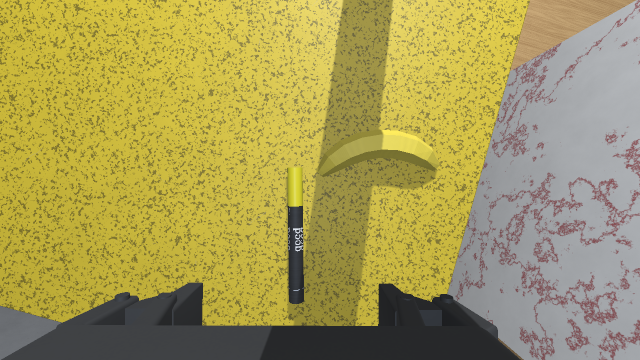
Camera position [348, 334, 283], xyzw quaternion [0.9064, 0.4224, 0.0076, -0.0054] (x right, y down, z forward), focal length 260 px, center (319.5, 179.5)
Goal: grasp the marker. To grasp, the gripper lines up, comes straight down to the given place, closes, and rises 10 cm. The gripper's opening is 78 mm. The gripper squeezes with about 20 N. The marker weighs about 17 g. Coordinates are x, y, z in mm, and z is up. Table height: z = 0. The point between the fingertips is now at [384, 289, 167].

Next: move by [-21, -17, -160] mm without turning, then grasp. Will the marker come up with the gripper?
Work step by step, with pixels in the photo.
Open fingertips: [243, 228] and [317, 229]
Their height above the table: 7 mm
Way in: clear.
The fingers overlap it by 9 mm from their tips.
Width at the pads: 15 mm
Once gripped, the pads press on it head-on.
Weight: about 17 g
Center of mass: [295, 233], 5 mm horizontally from the middle of where it's gripped
The pads can hold that.
Answer: Yes.
